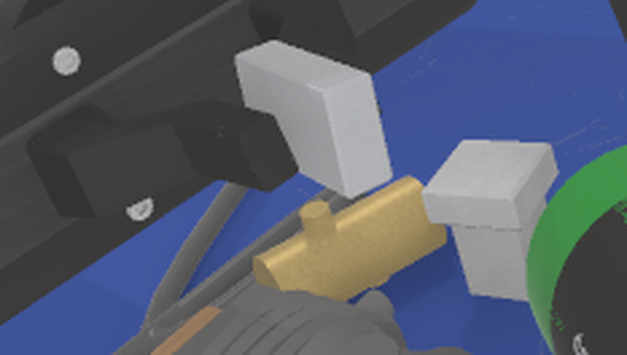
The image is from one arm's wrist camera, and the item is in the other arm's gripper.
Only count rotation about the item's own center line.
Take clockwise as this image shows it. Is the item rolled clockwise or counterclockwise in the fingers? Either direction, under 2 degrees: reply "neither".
Clockwise
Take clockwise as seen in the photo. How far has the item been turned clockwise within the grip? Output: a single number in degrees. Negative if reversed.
10
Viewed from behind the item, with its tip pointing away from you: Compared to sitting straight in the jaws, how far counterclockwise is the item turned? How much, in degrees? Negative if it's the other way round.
10
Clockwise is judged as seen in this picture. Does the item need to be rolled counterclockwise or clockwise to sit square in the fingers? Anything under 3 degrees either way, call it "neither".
Counterclockwise
